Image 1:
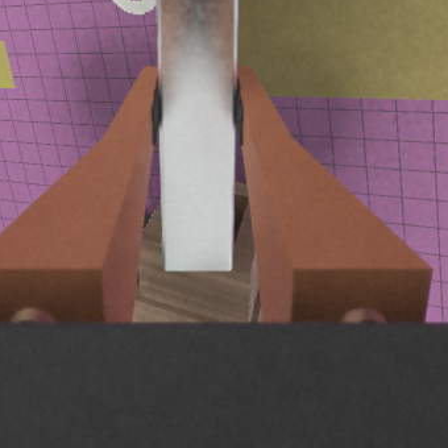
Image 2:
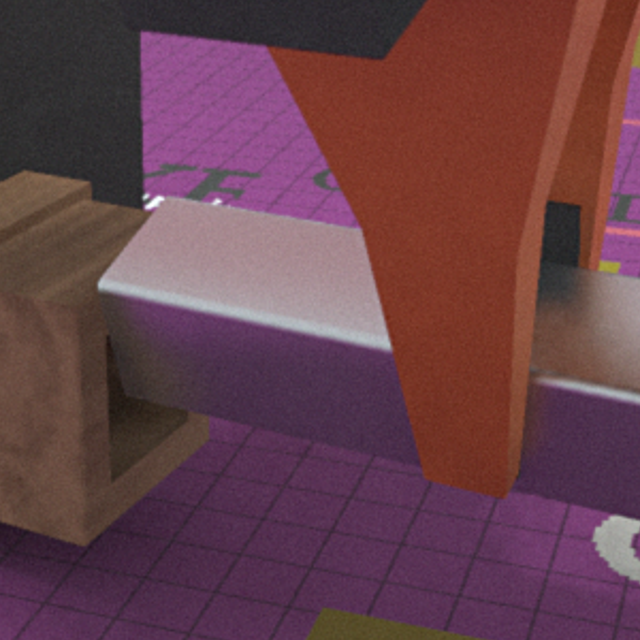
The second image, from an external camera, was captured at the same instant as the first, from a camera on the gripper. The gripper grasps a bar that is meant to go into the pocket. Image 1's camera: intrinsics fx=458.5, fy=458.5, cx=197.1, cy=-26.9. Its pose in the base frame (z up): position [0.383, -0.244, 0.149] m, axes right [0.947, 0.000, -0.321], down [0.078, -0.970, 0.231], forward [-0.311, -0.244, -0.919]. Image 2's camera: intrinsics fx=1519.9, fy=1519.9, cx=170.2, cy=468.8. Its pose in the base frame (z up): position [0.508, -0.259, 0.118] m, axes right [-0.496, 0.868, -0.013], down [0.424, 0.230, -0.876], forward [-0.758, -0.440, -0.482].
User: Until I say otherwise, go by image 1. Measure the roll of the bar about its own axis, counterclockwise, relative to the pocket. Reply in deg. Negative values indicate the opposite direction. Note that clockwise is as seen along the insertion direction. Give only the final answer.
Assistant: 19

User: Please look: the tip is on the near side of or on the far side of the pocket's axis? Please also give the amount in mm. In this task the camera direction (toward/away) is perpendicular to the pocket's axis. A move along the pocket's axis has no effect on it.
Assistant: near side, 12.0 mm

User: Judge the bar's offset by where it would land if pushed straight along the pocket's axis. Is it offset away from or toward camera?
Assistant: Toward

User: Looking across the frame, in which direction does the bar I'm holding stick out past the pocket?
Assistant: To the left.

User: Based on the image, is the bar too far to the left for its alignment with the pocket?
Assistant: Yes
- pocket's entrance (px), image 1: [209, 212]
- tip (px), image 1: [197, 241]
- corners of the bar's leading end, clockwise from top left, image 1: [166, 216], [228, 216], [233, 270], [161, 270]
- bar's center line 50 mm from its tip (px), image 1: [197, 90]
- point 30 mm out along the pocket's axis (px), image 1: [209, 130]
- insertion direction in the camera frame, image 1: [0.00, 0.97, 0.24]
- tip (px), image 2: [148, 296]
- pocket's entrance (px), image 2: [150, 381]
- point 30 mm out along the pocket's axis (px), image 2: [351, 428]
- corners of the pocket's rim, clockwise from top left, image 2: [105, 336], [188, 280], [189, 420], [110, 484]
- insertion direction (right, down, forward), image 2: [-0.87, -0.23, 0.44]
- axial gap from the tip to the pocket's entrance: 0.1 mm
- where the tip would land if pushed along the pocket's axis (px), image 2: [147, 296]
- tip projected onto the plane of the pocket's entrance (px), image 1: [197, 242]
